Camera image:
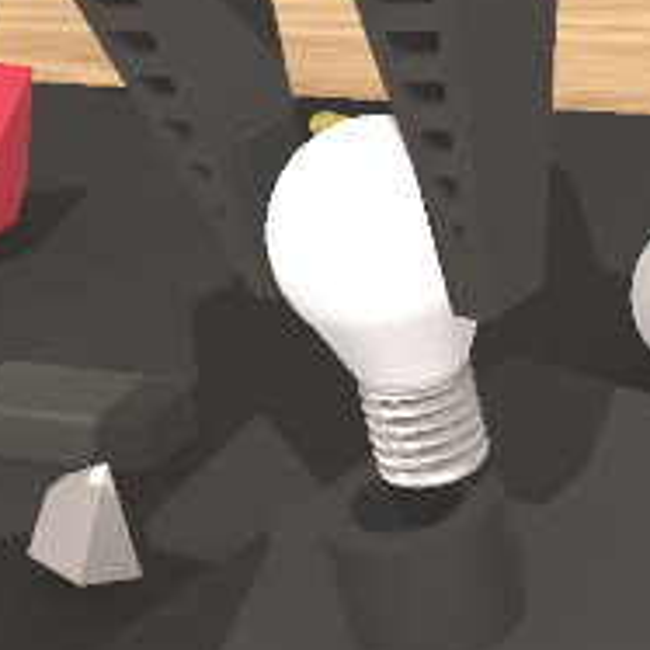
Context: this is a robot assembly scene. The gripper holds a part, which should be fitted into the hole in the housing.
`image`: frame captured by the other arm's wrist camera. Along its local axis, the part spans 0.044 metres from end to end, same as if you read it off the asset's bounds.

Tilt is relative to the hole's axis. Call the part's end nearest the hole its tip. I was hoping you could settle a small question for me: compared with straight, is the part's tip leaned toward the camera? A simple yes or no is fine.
Yes

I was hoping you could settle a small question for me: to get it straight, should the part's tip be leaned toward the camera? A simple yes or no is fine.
No

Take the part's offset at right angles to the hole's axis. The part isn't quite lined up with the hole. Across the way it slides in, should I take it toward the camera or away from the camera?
toward

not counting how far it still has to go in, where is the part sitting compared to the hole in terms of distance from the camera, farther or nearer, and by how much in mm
farther, 2.8 mm

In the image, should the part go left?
Yes

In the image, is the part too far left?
No
